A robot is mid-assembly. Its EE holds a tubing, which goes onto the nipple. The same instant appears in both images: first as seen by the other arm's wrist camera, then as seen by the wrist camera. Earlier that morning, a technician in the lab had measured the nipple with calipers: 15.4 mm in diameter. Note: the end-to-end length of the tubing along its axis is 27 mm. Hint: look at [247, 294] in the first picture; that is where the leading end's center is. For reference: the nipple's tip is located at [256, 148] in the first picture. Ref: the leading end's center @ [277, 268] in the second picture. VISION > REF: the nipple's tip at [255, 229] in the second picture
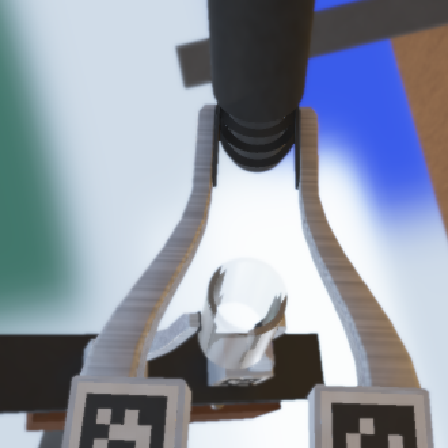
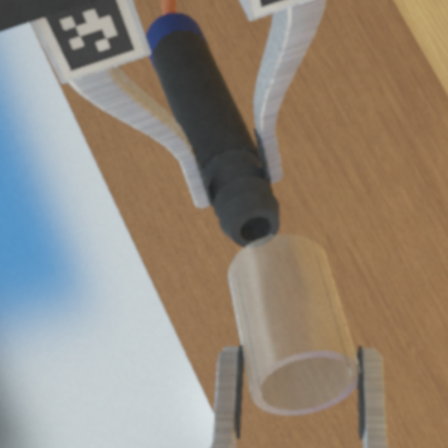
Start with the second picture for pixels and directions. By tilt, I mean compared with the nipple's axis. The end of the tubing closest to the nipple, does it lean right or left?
It leans right.

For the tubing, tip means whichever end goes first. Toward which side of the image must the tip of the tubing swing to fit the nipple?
Left

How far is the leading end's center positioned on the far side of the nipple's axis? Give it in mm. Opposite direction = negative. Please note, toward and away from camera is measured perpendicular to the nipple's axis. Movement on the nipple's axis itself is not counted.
-19.8

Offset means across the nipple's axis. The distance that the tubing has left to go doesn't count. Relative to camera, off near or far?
Near
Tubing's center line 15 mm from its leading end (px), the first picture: [239, 316]
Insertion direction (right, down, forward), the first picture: [0.00, -0.60, -0.80]
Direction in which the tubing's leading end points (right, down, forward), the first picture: [0.13, -0.59, -0.79]
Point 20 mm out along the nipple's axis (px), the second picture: [281, 289]
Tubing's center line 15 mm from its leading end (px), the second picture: [292, 330]
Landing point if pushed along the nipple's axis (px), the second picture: [233, 167]
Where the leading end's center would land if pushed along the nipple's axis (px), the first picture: [248, 234]
